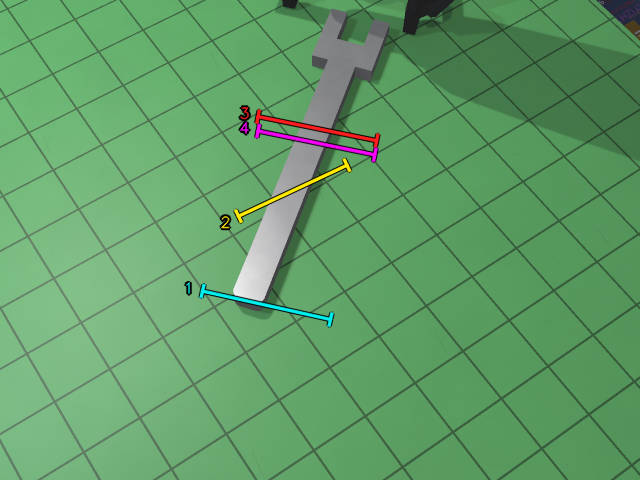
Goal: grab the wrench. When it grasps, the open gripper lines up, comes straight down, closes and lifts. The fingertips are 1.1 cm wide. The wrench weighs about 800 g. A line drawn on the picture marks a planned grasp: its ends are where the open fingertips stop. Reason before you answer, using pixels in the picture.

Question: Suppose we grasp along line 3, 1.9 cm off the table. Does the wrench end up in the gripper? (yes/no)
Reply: Open fingertips: (258, 116) and (376, 140)
Way in: clear.
Between the pads: nothing. They close 0.5 cm short of it.
Answer: no
